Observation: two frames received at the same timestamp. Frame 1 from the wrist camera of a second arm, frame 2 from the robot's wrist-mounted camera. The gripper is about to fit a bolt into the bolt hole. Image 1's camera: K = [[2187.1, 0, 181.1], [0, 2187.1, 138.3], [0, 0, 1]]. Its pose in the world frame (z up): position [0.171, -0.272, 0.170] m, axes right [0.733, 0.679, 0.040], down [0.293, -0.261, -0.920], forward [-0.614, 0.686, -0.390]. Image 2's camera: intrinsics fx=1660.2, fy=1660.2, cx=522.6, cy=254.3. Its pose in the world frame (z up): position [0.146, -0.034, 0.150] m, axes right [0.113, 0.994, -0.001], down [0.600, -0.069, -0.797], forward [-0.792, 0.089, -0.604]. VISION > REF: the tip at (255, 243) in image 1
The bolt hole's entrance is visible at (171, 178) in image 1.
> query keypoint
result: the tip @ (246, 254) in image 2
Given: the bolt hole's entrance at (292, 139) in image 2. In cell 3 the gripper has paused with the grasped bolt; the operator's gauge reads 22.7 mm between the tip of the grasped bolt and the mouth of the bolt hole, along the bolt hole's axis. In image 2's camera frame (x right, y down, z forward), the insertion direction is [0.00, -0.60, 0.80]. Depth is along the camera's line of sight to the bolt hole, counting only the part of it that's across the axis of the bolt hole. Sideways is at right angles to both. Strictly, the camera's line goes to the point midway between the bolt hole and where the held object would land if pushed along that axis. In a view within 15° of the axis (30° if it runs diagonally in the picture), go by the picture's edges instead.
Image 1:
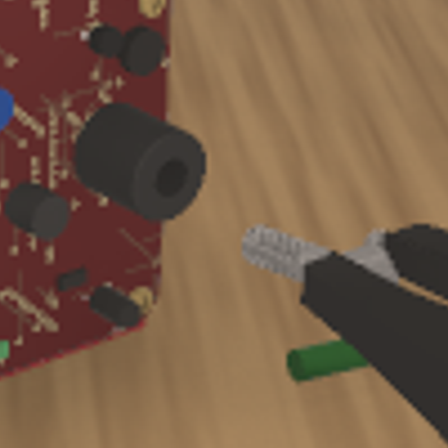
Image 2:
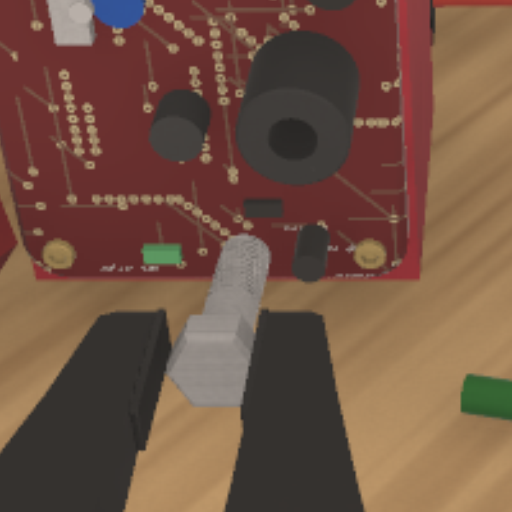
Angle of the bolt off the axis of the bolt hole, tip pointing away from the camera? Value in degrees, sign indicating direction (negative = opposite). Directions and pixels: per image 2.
+6
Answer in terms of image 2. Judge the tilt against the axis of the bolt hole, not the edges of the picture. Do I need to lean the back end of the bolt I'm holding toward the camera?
No.
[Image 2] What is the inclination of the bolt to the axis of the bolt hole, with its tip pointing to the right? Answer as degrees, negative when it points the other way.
+1
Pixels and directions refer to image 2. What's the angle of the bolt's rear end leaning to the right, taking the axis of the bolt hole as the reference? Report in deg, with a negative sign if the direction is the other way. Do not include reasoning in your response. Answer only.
-1
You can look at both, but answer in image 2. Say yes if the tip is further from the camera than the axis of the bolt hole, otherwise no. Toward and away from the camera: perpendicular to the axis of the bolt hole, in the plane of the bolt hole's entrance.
yes
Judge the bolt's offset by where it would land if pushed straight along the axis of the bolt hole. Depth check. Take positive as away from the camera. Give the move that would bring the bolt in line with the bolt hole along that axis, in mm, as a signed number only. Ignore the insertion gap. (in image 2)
-2.2
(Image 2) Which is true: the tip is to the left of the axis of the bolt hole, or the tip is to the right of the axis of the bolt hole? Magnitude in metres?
left, 0.0026 m
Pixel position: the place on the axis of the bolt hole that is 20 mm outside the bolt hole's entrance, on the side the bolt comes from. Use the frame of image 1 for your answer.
(259, 223)
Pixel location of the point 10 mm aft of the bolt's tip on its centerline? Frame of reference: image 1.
(302, 261)
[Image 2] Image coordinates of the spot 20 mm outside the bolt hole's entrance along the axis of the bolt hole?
(274, 231)
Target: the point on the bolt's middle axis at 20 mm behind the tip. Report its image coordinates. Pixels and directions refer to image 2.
(220, 350)
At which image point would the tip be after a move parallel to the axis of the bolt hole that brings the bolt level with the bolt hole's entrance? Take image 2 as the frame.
(269, 148)
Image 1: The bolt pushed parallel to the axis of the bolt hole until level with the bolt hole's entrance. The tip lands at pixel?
(155, 191)
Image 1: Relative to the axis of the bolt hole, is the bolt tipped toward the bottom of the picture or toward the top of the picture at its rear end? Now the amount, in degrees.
up, 5 degrees
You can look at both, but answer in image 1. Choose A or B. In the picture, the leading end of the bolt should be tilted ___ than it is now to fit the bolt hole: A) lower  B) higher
B
